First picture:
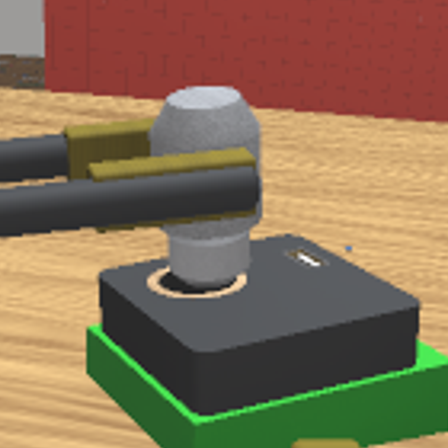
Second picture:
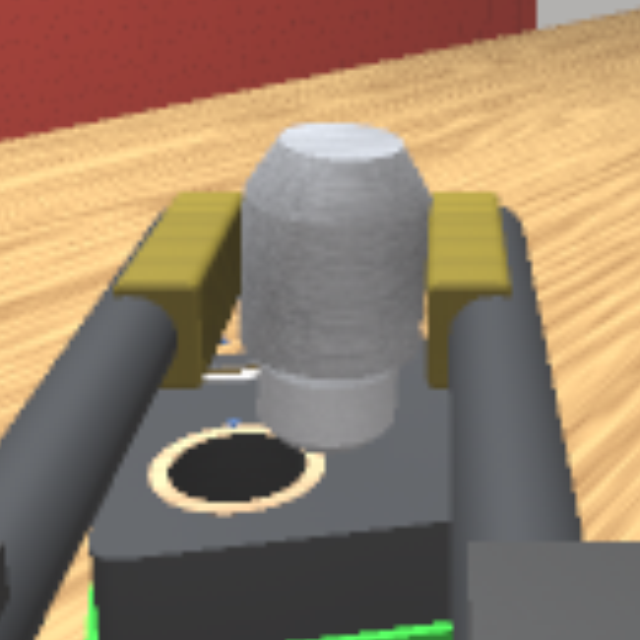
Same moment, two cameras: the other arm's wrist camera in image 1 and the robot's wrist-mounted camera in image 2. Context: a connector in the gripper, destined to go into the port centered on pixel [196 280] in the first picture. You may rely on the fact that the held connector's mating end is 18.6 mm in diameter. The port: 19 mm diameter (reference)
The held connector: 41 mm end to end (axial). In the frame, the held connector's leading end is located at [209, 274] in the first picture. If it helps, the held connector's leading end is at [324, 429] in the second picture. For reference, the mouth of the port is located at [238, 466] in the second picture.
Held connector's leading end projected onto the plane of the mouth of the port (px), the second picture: [326, 465]
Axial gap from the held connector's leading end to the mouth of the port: 5.6 mm
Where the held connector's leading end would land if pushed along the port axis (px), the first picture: [210, 297]

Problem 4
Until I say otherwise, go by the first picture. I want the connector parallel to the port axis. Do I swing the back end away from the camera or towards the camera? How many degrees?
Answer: Away, 5.0°
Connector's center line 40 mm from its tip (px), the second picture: [340, 149]

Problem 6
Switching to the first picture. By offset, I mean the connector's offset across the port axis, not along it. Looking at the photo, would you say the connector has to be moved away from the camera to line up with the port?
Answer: Yes
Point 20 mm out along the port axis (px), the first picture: [195, 199]

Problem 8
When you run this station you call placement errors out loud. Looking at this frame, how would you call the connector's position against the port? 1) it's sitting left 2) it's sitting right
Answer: 2

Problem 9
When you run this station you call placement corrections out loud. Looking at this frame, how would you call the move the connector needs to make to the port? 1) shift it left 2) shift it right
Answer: 1
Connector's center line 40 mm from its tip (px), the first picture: [203, 103]

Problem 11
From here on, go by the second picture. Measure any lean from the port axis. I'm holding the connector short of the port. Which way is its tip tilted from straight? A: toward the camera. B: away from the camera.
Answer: B

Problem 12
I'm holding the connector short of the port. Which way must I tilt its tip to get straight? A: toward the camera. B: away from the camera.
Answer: A
